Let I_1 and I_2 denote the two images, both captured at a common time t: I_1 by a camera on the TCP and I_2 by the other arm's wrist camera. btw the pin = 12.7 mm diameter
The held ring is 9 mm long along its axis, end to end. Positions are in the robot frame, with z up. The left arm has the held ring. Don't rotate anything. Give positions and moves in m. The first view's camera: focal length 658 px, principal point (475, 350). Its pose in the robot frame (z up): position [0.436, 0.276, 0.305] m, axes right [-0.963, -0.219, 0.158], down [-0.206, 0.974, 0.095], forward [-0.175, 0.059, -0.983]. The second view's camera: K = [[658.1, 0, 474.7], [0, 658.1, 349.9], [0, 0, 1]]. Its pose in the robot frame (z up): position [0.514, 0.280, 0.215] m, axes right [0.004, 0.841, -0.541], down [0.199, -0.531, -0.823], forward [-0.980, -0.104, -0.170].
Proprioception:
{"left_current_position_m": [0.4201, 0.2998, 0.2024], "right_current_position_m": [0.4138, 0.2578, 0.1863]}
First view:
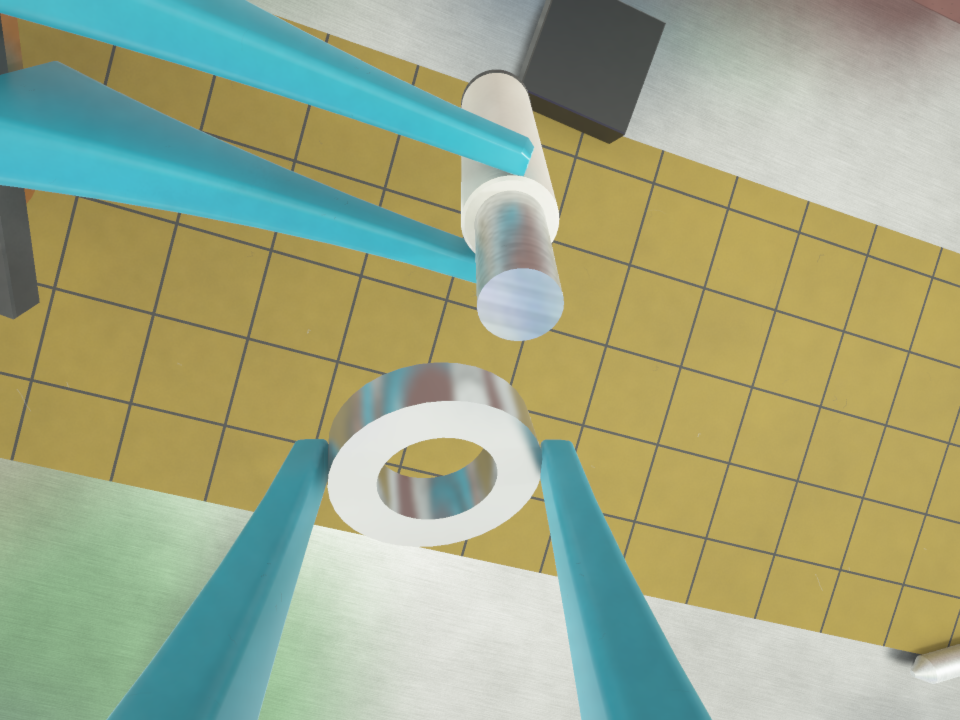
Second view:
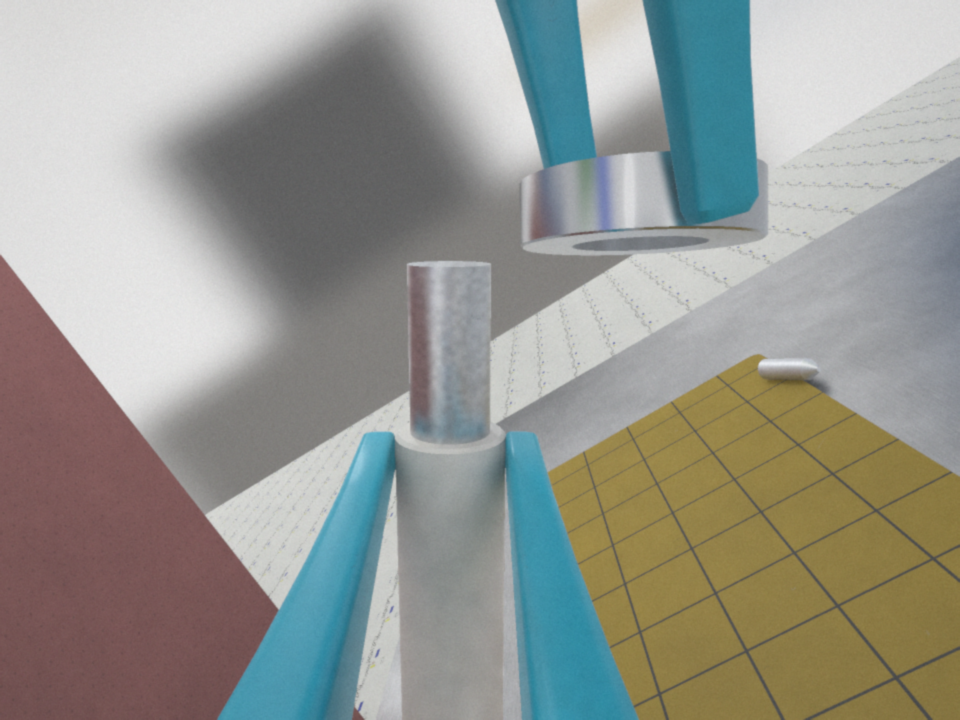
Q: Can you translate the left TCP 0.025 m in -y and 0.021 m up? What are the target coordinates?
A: [0.4201, 0.2748, 0.2234]
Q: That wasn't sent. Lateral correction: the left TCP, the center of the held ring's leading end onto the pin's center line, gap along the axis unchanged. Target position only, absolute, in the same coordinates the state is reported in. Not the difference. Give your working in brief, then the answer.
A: Now at [0.4201, 0.2998, 0.2024]
Move by [-0.0069, -0.0226, 0.0146]
x: 0.4201 - 0.0069 = 0.4132
y: 0.2998 - 0.0226 = 0.2772
z: 0.2024 + 0.0146 = 0.2170
=> [0.4132, 0.2772, 0.2170]
